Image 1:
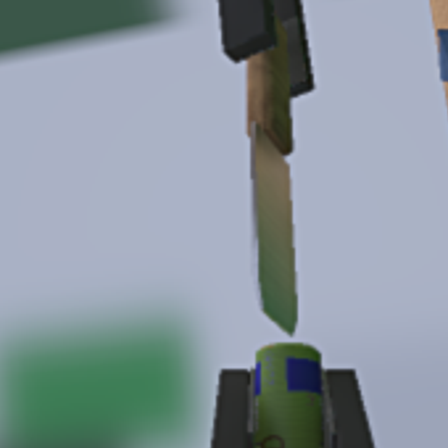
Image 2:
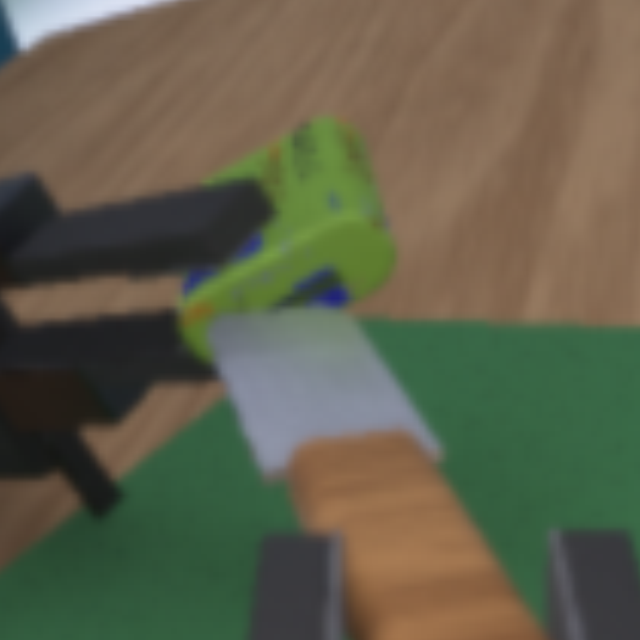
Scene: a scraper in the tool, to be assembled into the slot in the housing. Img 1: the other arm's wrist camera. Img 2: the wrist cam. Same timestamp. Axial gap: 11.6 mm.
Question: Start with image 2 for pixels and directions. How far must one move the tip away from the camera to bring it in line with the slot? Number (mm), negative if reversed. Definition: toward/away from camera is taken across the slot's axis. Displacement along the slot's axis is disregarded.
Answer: +4.7

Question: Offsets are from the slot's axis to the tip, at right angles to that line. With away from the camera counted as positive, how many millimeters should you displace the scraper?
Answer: 4.7 mm

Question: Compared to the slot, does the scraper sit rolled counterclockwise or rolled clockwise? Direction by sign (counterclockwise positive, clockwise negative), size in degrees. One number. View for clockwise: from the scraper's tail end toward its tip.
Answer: -28

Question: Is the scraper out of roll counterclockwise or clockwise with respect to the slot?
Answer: clockwise

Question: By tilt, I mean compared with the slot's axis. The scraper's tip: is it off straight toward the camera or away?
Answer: Away, by 5°.

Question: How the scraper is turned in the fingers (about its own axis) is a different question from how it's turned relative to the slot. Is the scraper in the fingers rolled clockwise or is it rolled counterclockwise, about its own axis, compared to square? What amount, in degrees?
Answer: 1° counterclockwise

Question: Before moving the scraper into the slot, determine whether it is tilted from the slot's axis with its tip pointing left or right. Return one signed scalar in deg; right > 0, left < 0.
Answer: -8

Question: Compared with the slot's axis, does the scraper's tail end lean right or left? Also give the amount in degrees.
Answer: 8° right
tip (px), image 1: (277, 323)
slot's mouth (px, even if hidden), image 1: (294, 360)
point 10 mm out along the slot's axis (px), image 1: (293, 328)
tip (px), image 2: (272, 312)
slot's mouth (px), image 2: (279, 309)
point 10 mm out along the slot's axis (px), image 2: (281, 330)
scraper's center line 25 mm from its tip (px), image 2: (295, 357)
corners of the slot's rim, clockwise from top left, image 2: (214, 337), (337, 269), (345, 281), (222, 349)
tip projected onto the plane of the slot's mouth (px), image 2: (270, 288)
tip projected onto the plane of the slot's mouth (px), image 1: (277, 361)

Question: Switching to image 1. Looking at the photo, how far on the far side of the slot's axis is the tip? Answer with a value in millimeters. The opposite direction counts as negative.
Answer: +0.5

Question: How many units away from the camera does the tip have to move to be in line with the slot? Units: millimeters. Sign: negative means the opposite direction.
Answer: -0.5
